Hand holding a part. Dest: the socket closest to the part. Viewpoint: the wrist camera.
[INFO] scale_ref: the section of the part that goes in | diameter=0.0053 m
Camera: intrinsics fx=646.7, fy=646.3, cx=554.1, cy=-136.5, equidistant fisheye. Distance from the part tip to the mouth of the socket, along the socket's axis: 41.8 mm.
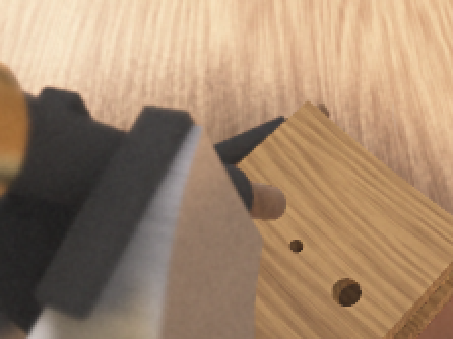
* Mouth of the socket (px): (346, 292)
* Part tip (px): (270, 203)
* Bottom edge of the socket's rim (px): (344, 306)
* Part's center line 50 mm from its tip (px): (27, 145)
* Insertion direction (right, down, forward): [0.00, 0.77, 0.64]
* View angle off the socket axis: 20°
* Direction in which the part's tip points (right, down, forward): [0.02, 0.53, 0.85]
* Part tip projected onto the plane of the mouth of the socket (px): (347, 276)
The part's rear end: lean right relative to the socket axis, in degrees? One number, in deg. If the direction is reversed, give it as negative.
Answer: -1
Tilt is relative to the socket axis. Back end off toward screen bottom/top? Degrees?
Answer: Toward screen bottom, 18°
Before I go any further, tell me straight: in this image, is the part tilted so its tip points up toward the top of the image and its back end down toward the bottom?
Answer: Yes
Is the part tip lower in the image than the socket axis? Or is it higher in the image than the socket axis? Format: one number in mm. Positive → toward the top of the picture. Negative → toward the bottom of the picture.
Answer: 3.4
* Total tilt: 18°
